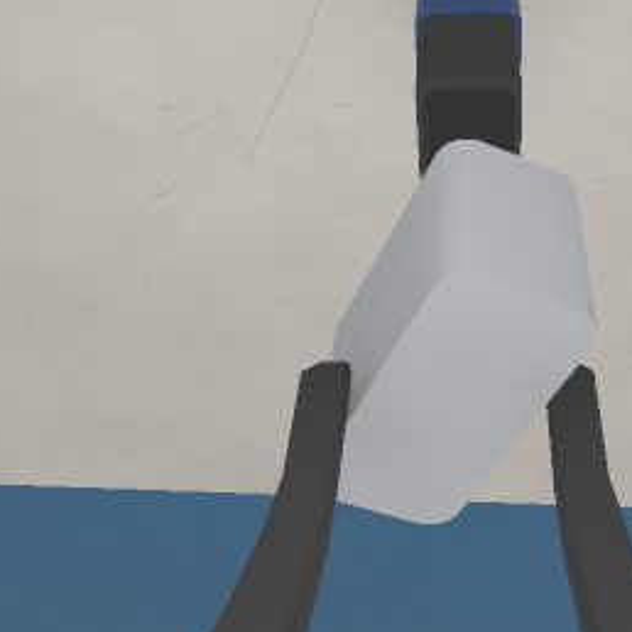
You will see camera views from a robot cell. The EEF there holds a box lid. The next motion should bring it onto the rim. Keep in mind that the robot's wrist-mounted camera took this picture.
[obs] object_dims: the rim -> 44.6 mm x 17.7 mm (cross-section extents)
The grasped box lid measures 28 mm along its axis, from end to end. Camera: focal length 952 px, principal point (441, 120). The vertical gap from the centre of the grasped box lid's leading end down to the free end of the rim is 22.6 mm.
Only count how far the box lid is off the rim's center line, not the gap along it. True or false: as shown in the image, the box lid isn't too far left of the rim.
False

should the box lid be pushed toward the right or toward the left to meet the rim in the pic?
toward the right

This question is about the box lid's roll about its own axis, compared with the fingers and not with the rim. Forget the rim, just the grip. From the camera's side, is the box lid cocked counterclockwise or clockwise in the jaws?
clockwise

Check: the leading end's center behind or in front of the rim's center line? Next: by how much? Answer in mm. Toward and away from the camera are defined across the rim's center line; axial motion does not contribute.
In front, 1 mm

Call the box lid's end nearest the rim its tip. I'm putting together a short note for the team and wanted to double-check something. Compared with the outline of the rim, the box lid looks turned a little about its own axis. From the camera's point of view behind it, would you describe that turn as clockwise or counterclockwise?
Clockwise

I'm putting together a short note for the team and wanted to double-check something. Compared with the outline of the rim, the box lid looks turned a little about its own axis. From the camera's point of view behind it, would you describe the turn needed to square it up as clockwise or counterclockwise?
Counterclockwise

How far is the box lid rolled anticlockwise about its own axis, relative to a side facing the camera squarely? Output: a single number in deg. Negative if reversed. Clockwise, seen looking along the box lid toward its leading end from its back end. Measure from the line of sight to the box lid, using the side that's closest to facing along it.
-24.1

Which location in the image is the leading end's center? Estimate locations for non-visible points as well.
(448, 268)

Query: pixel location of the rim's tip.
(470, 183)

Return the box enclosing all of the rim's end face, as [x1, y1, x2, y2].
[414, 75, 522, 275]

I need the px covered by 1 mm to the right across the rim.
5.7

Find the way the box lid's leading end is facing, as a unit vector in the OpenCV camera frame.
[0.02, -0.57, 0.82]

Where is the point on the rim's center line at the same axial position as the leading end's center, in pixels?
(470, 272)

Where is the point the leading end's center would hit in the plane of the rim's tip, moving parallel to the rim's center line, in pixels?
(450, 179)

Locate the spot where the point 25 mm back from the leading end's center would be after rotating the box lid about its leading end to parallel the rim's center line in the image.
(445, 397)
